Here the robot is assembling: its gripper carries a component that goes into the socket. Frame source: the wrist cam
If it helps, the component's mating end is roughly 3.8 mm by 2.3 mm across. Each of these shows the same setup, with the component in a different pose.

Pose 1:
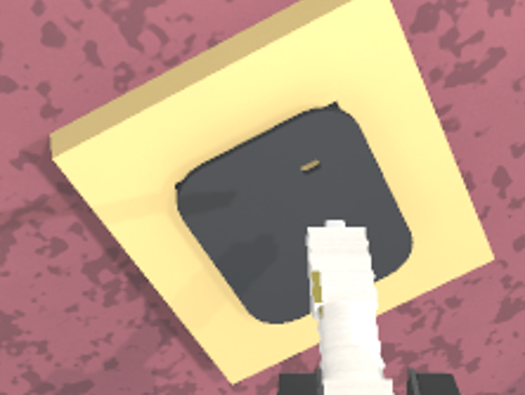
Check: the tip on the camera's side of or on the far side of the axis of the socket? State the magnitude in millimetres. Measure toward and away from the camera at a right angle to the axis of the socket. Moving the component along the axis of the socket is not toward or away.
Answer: 4 mm to the camera's side

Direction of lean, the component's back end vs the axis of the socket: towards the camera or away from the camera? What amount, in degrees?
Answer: 16° towards

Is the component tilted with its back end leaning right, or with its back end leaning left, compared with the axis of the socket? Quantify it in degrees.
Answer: 7° left

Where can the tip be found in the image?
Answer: (334, 225)

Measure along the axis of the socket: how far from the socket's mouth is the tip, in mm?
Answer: 24 mm

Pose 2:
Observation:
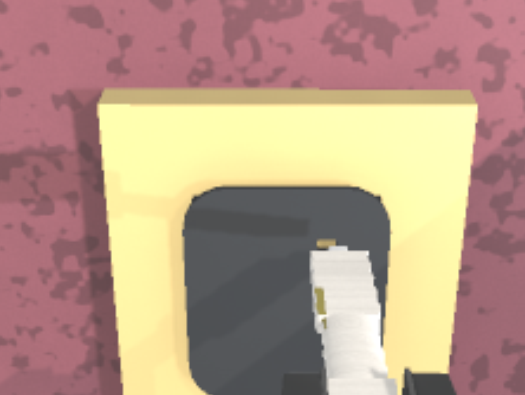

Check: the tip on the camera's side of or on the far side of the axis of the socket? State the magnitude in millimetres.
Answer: 3 mm to the camera's side

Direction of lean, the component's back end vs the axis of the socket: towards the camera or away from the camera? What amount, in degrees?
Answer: 6° towards

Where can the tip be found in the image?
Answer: (337, 251)

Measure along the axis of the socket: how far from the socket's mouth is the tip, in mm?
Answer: 10 mm

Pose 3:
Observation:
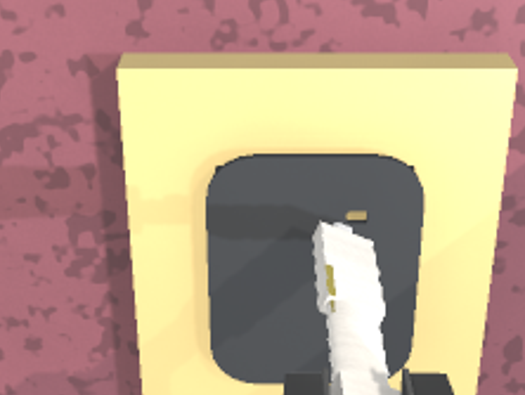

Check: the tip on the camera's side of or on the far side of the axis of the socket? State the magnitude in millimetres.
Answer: 0 mm

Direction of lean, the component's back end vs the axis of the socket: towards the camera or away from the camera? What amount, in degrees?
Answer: 1° towards

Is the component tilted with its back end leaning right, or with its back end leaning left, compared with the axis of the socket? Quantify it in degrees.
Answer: 0°

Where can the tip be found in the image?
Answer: (341, 229)

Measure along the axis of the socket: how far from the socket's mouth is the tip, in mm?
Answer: 3 mm

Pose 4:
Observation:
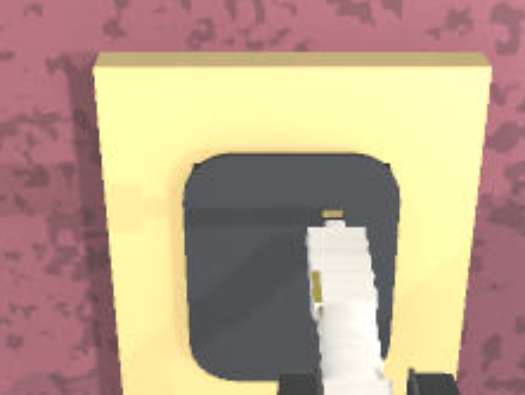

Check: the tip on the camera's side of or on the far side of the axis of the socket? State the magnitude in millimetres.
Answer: 0 mm

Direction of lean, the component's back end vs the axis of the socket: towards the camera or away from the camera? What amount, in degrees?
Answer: 0°

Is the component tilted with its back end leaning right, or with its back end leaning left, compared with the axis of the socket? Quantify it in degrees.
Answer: 0°

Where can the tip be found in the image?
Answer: (334, 225)

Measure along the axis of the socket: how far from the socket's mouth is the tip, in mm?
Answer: 4 mm

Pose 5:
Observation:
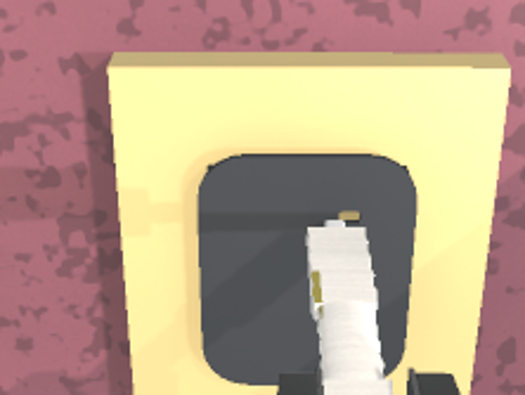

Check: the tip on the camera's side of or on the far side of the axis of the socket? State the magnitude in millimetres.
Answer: 0 mm

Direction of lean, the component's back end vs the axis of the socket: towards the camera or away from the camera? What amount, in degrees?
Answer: 0°

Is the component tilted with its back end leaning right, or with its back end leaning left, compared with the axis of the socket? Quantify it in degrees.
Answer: 0°

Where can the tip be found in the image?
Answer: (334, 225)

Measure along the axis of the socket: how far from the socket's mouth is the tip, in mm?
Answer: 2 mm

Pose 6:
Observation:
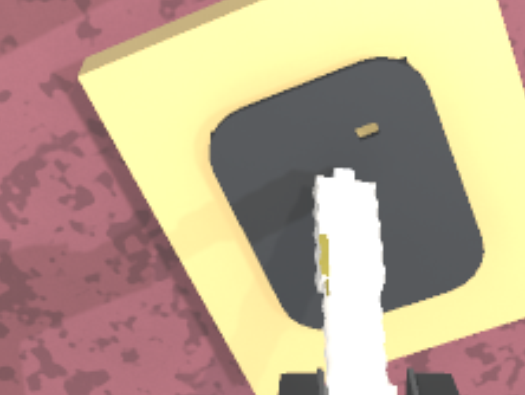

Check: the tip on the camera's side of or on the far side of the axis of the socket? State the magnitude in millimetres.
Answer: 7 mm to the far side

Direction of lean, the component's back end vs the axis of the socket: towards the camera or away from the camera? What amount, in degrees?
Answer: 8° away

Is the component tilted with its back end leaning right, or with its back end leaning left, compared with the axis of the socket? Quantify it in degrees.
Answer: 2° left

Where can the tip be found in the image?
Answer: (343, 173)

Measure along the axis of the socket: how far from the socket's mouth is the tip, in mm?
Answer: 1 mm

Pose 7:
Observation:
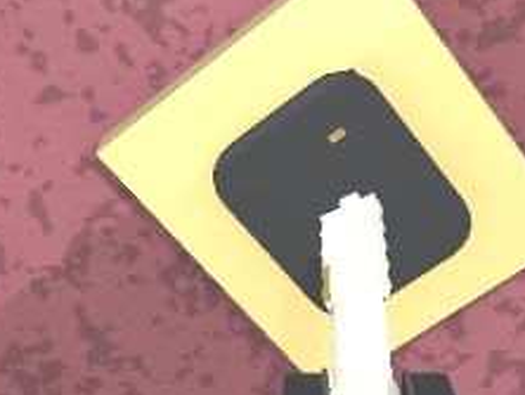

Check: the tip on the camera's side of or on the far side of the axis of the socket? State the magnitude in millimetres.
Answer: 1 mm to the far side

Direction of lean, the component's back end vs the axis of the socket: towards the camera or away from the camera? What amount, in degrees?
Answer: 5° away

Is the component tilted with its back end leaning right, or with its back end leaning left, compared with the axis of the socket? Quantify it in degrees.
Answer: 3° left

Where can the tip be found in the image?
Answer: (350, 200)

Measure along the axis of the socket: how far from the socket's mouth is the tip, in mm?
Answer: 30 mm

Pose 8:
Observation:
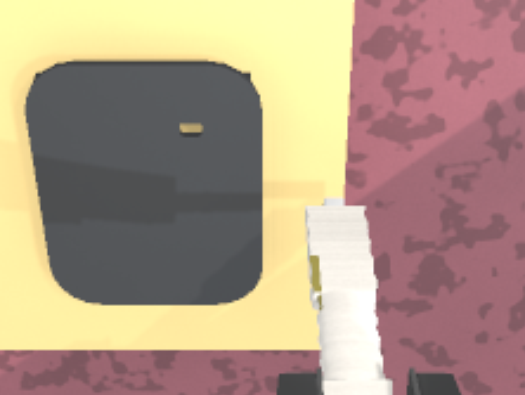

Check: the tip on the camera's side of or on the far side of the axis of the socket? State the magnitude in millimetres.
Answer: 15 mm to the far side

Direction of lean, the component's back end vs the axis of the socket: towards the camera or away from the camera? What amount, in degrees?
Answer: 1° towards

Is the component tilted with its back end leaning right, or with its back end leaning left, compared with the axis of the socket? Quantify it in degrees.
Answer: 0°

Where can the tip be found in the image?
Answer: (333, 202)

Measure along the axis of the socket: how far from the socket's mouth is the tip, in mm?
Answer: 0 mm
